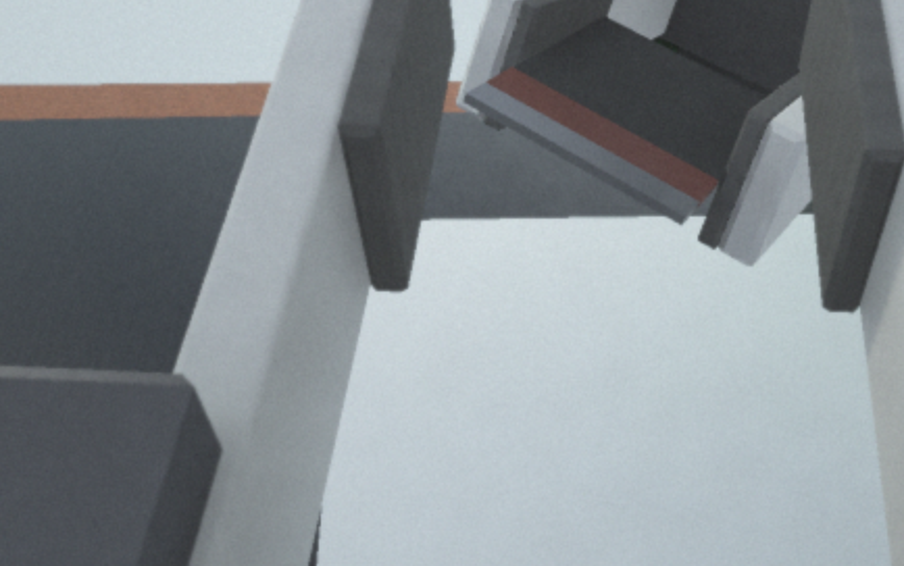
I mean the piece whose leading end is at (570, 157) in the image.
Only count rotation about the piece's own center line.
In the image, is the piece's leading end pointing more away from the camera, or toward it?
Toward
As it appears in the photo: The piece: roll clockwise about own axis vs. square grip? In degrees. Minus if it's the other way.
+2
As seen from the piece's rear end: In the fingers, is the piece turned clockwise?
No
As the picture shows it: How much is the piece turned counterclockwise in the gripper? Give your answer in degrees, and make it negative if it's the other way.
-2
